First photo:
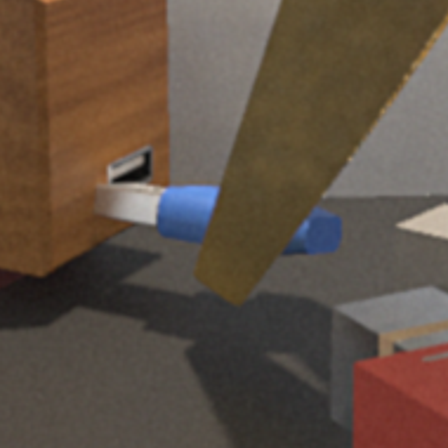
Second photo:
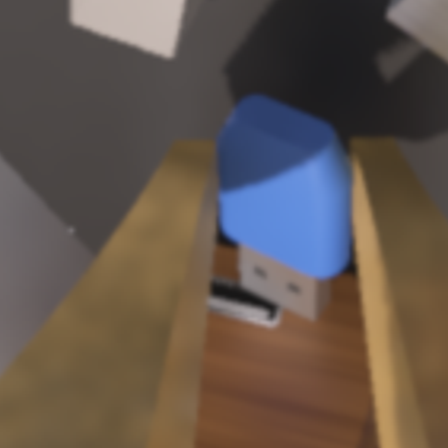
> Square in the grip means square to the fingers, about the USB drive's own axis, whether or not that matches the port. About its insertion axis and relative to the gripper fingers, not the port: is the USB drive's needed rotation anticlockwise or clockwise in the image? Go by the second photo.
anticlockwise
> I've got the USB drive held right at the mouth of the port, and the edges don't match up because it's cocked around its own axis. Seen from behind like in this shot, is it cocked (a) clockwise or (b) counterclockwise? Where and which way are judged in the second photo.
a
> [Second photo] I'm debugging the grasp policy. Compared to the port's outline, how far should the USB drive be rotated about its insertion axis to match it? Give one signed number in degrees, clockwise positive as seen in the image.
-15°
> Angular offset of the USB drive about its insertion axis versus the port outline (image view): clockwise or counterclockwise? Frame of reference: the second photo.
clockwise
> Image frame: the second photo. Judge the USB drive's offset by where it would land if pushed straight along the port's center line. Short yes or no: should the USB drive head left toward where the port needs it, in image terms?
Yes
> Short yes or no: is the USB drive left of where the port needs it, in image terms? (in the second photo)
No
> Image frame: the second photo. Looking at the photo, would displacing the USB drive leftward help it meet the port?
Yes
